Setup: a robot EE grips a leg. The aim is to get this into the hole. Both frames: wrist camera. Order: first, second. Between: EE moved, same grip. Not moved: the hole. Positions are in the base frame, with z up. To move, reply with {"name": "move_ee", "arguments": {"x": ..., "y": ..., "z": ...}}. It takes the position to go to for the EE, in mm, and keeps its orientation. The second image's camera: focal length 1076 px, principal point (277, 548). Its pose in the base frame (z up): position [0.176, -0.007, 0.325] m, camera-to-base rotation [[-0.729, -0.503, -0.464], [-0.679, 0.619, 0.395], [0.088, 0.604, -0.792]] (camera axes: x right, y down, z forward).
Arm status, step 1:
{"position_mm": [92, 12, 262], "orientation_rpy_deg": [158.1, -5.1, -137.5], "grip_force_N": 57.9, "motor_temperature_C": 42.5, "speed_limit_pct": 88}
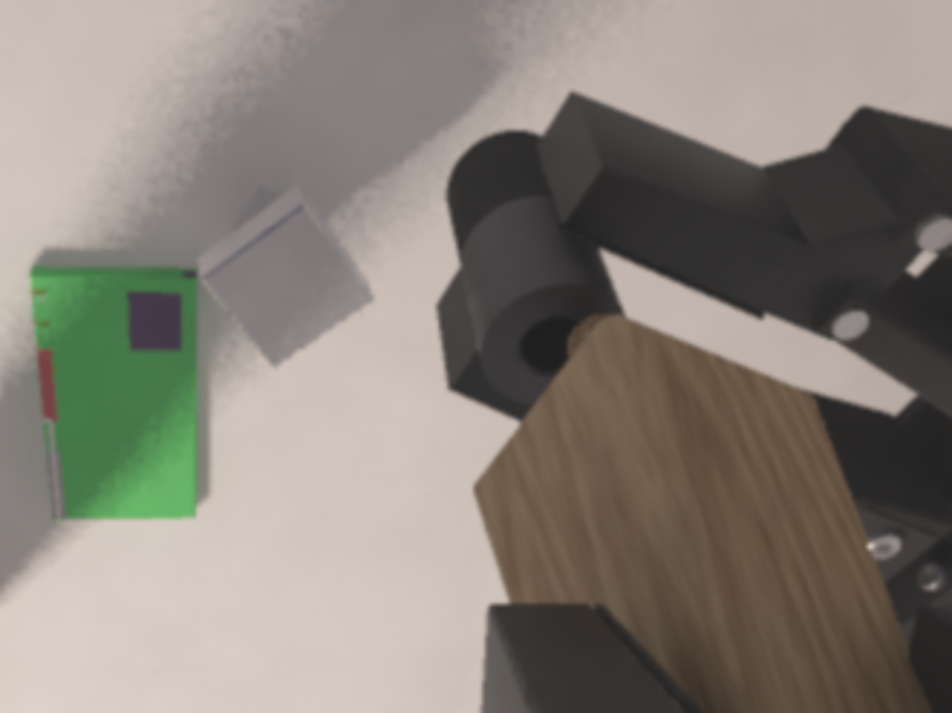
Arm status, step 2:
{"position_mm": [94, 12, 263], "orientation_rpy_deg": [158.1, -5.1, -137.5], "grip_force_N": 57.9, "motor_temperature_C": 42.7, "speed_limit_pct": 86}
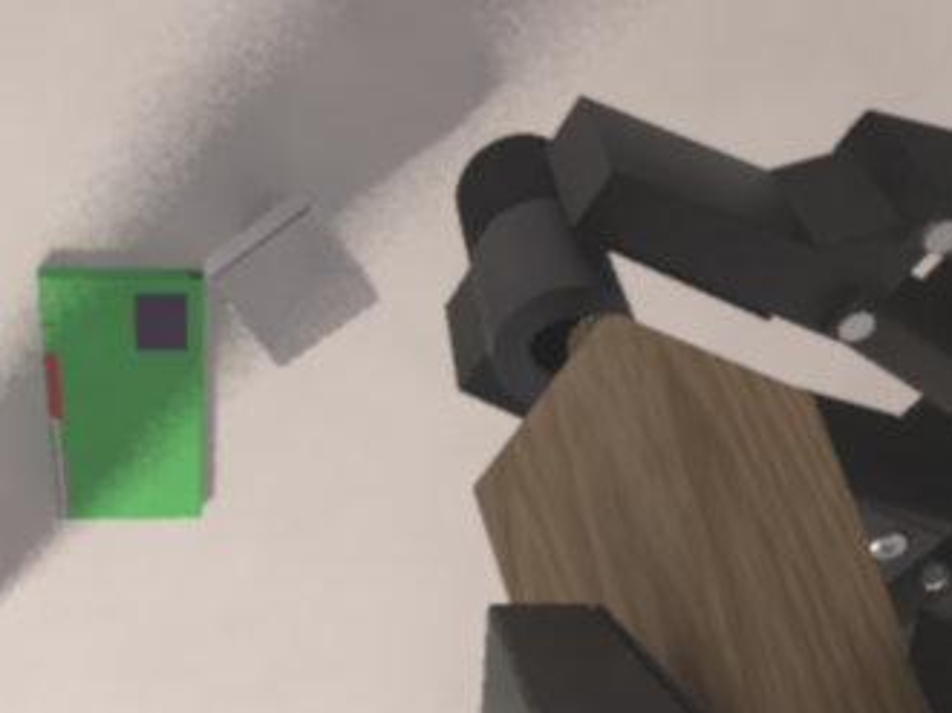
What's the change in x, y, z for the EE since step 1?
[2, 0, 1]
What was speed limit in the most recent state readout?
86%
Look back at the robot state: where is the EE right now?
[94, 12, 263]
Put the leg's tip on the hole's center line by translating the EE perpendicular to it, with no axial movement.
{"name": "move_ee", "arguments": {"x": 93, "y": 17, "z": 262}}
